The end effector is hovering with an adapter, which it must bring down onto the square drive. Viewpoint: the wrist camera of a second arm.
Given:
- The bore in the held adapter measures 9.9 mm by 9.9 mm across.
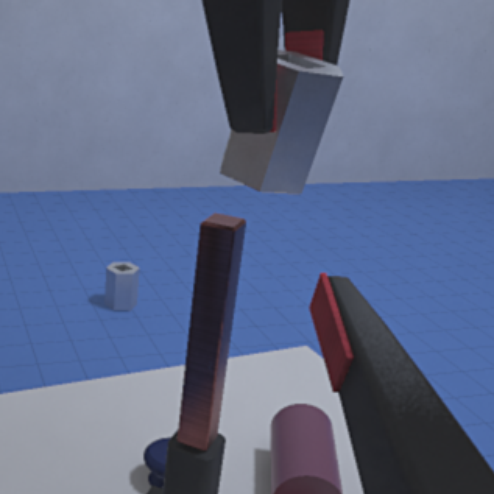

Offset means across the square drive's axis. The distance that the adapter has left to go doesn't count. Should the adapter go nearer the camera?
No
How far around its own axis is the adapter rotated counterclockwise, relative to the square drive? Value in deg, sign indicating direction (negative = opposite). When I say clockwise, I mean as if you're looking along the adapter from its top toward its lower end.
-13
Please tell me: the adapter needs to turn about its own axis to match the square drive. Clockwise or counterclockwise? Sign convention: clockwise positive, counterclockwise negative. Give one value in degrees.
-13
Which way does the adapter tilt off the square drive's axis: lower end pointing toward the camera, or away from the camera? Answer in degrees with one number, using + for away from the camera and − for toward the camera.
3
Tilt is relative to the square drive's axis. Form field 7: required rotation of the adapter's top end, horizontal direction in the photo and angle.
Left, 9°
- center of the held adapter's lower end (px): [260, 176]
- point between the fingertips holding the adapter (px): [280, 123]
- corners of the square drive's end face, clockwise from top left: [203, 220], [214, 212], [244, 218], [233, 227]
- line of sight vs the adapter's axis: 72°
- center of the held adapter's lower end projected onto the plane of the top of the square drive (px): [253, 227]
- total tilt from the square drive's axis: 10°
